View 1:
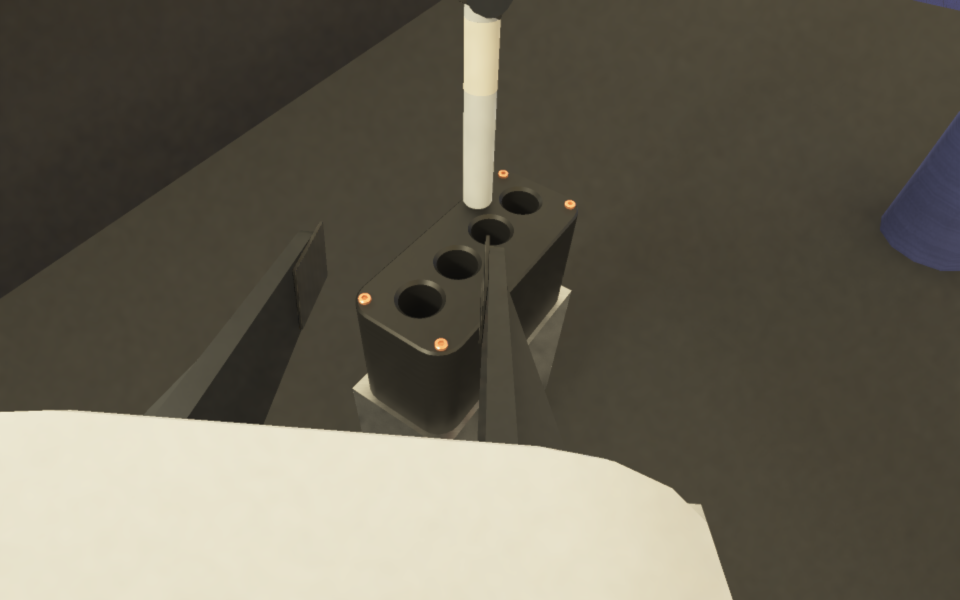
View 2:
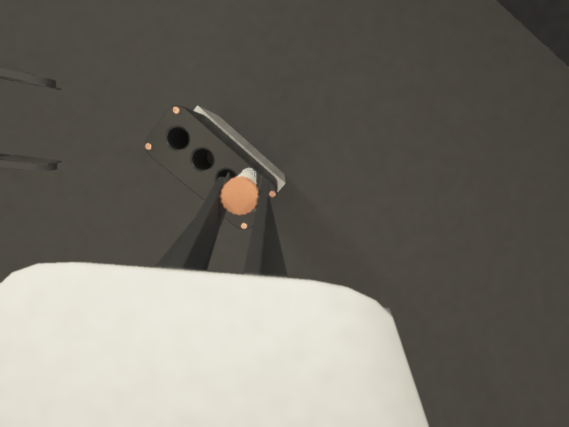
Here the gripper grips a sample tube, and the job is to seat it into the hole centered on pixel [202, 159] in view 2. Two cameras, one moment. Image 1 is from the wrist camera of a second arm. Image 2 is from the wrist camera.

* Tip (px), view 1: (477, 201)
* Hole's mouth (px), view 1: (457, 261)
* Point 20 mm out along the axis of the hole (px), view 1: (458, 222)
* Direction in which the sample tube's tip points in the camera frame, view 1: [-0.02, 0.70, 0.71]
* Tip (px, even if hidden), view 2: (249, 175)
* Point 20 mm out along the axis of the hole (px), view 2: (194, 161)
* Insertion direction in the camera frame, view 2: [0.00, -0.22, 0.98]
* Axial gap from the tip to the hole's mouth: 0.6 mm
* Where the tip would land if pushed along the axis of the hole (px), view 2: (249, 175)
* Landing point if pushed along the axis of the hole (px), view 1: (477, 202)
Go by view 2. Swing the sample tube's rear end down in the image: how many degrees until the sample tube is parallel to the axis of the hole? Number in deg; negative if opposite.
1
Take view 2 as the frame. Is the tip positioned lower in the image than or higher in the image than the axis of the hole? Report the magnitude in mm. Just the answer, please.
Lower, 11.9 mm
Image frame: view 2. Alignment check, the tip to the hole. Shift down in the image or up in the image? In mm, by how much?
Up, 11.9 mm
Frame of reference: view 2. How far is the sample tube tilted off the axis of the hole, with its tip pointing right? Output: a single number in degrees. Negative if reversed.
-4
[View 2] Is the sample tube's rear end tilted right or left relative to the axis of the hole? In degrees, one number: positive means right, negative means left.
4
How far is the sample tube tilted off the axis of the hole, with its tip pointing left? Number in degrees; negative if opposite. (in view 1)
-2
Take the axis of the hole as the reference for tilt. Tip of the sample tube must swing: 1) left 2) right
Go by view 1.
1
